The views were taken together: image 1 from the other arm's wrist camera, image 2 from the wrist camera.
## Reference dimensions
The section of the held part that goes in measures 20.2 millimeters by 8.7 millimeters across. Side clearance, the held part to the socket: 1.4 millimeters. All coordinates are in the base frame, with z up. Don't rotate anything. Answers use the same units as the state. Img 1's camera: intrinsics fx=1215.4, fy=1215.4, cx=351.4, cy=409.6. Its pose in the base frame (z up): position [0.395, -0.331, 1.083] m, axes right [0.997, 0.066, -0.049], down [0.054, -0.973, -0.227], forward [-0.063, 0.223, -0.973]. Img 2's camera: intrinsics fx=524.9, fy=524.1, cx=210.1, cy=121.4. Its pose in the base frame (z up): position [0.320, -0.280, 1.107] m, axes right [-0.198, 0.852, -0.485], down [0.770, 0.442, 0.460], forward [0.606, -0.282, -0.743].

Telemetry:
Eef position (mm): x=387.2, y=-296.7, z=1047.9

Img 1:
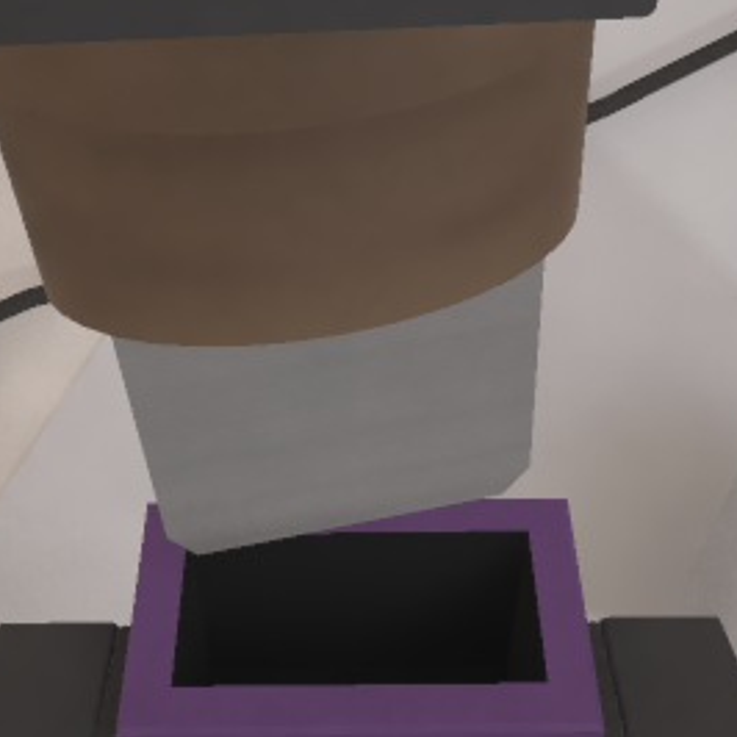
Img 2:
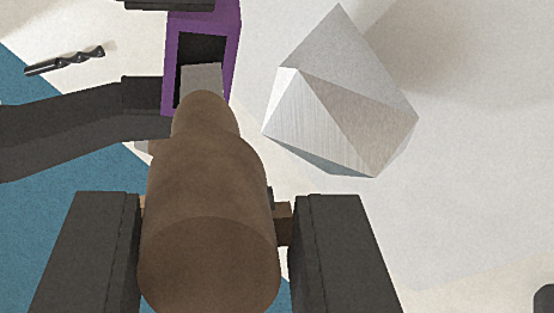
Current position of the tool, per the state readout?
x=387.2, y=-296.7, z=1047.9

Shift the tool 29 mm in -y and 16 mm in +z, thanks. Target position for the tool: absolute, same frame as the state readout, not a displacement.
x=387.2, y=-325.7, z=1063.9
